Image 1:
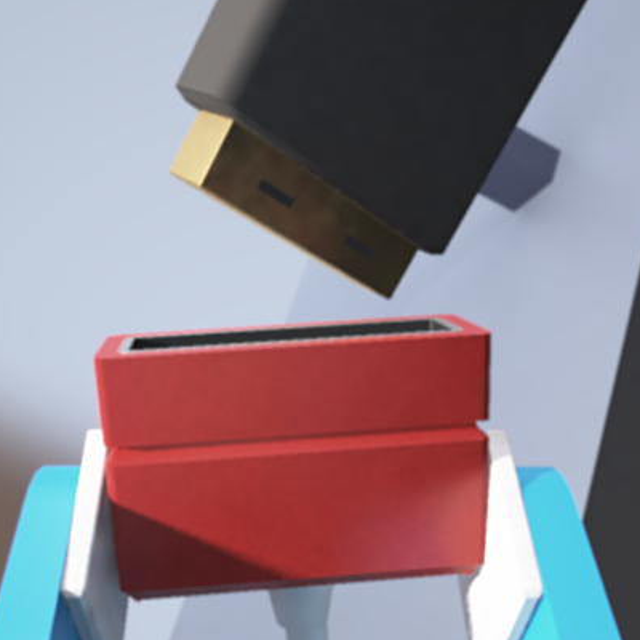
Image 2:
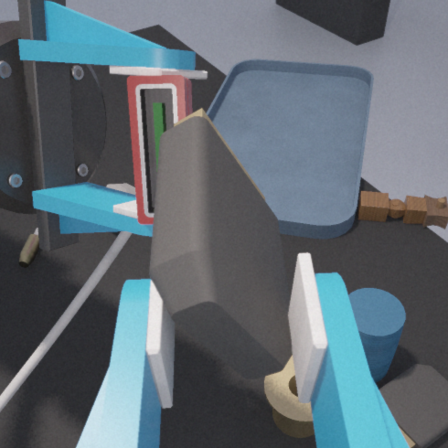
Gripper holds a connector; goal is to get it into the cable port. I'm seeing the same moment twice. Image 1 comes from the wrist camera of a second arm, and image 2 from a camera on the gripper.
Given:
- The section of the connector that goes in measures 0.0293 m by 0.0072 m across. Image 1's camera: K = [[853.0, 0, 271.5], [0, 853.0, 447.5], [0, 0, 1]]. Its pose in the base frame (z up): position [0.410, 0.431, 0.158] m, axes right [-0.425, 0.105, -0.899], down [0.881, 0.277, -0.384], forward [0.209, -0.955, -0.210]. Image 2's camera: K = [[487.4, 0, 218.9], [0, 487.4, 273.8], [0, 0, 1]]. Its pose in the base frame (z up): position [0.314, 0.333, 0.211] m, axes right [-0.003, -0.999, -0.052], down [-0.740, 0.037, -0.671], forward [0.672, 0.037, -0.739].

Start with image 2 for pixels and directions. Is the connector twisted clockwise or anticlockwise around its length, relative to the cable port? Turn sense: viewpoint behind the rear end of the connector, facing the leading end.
Anticlockwise
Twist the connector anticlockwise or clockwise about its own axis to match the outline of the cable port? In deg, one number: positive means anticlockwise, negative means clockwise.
-30
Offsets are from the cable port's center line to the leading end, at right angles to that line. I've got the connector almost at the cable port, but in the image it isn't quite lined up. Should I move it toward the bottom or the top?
top
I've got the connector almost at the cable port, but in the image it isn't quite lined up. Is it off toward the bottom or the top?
bottom
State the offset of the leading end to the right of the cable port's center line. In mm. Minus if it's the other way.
15.6
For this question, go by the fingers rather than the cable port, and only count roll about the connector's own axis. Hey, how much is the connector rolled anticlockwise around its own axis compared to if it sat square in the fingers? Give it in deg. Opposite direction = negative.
30
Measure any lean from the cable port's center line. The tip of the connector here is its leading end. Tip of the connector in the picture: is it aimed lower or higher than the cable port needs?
higher
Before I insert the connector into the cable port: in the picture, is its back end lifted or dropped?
Dropped
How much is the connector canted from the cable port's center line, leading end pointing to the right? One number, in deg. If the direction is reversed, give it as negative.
-3
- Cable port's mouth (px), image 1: (288, 334)
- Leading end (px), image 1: (286, 241)
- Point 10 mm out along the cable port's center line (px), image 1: (283, 226)
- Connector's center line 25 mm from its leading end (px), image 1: (400, 26)
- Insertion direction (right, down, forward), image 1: [0.05, 0.96, 0.28]
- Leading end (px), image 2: (222, 162)
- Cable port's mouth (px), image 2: (159, 153)
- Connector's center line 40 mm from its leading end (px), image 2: (230, 304)
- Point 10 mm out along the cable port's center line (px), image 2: (153, 157)
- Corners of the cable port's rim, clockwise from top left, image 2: (139, 88), (172, 88), (178, 212), (148, 213)
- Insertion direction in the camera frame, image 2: [0.02, -0.33, 0.94]
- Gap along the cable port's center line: 7.8 mm
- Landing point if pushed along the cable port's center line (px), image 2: (223, 159)
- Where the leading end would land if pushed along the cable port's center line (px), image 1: (290, 312)
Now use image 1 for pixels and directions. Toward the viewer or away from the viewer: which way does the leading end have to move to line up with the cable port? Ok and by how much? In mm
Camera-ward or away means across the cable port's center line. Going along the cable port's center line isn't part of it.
Toward, 15.7 mm
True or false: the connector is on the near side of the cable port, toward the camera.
False
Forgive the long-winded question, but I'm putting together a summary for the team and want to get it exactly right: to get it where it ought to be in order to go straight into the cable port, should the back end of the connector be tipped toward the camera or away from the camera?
Toward
